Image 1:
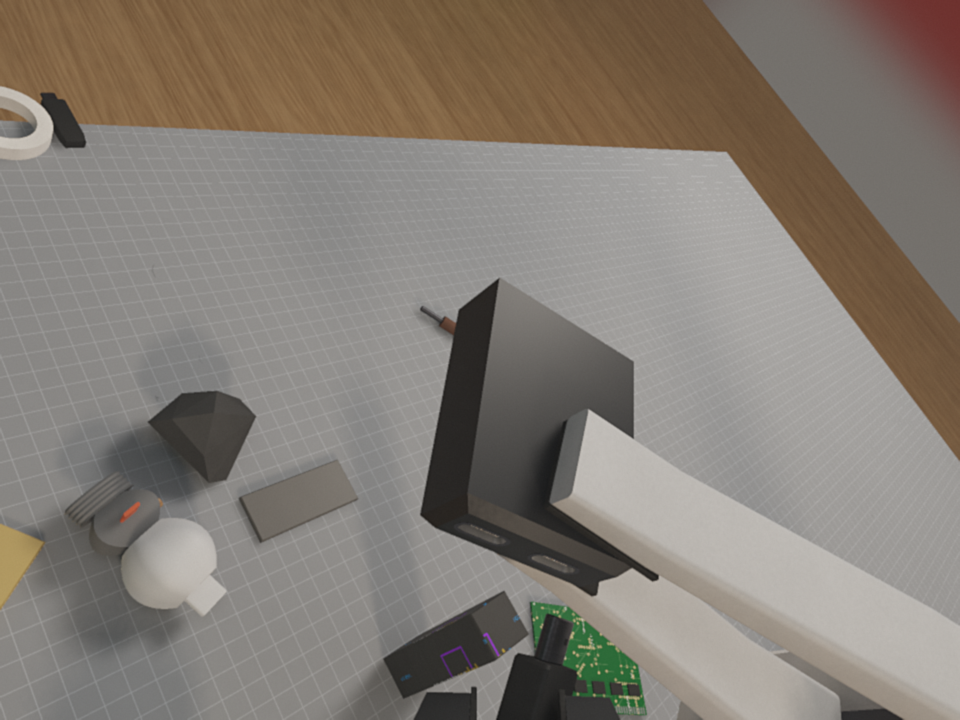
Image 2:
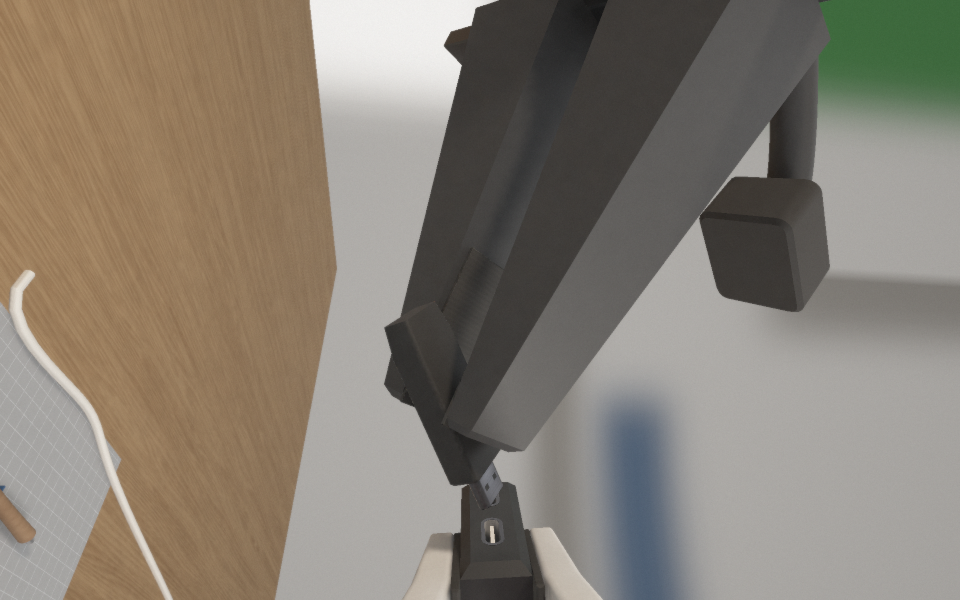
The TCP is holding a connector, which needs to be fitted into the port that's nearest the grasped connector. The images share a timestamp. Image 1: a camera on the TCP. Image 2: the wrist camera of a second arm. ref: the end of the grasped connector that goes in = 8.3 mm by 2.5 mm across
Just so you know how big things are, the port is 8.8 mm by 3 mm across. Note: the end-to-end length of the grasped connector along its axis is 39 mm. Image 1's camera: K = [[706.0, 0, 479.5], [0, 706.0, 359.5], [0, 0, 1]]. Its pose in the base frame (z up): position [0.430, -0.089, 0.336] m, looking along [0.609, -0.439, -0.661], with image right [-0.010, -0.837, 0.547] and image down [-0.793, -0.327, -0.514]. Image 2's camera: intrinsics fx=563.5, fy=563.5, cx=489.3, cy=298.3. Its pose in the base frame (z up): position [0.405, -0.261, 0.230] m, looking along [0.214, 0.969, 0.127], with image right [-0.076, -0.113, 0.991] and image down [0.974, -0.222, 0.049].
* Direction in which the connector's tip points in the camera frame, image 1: [0.32, -0.90, 0.29]
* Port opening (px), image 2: x=492, y=531
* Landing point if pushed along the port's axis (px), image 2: x=493, y=536

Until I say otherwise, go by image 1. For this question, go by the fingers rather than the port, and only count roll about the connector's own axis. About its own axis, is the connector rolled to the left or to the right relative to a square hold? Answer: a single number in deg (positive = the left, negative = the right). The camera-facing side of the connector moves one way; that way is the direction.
27

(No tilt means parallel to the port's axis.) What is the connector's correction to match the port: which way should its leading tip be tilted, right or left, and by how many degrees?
Left, 13 degrees

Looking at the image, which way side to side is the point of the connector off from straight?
Right

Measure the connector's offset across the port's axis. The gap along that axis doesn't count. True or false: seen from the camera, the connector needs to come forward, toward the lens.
True

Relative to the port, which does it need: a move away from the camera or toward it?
toward
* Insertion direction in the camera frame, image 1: [0.13, -0.80, 0.58]
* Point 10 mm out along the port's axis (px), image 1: x=549, y=625
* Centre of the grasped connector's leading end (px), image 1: x=560, y=617
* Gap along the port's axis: 8.2 mm
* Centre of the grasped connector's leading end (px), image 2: x=492, y=497
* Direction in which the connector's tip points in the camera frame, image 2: [0.38, 0.91, 0.15]
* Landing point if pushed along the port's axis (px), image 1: x=563, y=568
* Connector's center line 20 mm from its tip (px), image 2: x=451, y=406
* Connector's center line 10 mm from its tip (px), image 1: x=542, y=681
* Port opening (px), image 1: x=553, y=564

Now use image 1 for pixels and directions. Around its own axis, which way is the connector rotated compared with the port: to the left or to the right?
Right

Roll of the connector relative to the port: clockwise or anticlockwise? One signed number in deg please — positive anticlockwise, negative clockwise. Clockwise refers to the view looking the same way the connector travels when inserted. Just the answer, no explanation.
-28

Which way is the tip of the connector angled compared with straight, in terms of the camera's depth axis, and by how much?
Toward the camera, 17°
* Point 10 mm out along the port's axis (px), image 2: x=490, y=483

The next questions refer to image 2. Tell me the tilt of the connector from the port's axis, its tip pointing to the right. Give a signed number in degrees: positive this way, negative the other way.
21

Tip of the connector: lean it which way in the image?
Left
